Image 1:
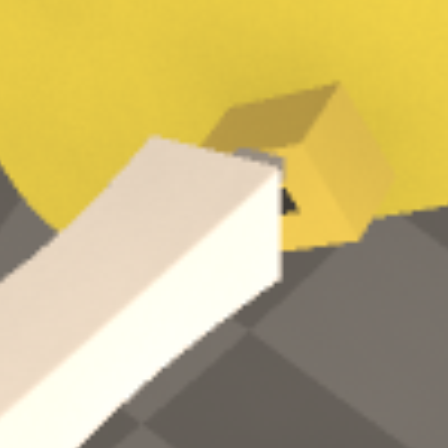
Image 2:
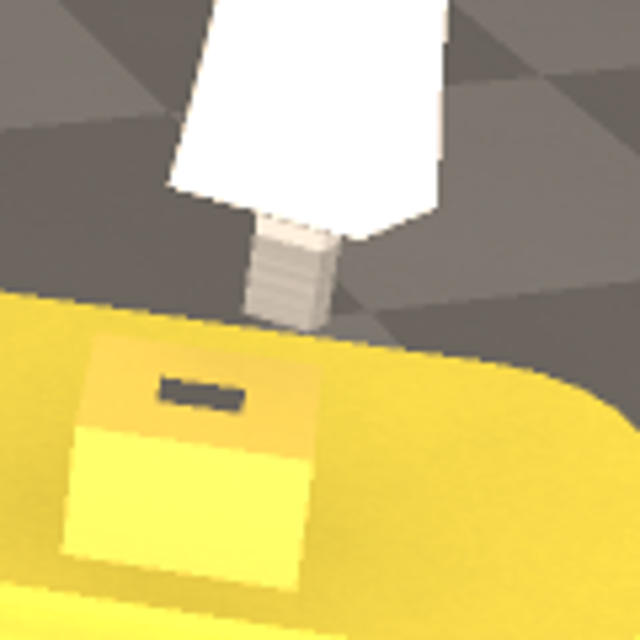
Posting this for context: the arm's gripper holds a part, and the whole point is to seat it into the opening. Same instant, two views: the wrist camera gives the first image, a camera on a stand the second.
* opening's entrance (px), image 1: (271, 203)
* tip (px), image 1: (263, 163)
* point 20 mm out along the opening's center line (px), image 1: (172, 344)
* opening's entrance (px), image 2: (201, 395)
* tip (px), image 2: (284, 319)
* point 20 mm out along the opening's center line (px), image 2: (235, 117)
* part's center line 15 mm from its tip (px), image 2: (317, 99)
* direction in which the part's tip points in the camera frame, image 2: [-0.10, 0.97, 0.21]
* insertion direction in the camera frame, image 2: [-0.04, 0.92, 0.39]
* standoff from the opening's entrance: 2.8 mm
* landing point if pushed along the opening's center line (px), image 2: (279, 355)
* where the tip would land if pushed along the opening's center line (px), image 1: (275, 144)

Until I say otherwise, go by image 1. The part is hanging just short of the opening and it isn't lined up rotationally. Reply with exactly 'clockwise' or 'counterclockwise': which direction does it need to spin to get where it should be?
counterclockwise

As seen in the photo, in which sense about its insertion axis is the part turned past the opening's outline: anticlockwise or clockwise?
clockwise

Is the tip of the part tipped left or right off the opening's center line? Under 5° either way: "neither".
right

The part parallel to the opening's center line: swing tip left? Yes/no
yes

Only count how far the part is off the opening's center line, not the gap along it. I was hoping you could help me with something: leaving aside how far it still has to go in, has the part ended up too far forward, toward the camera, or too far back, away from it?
forward

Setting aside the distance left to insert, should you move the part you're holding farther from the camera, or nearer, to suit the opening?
Farther

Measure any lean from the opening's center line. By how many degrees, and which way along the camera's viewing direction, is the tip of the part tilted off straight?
7.4° away from the camera

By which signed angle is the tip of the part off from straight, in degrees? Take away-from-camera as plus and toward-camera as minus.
+7.4°
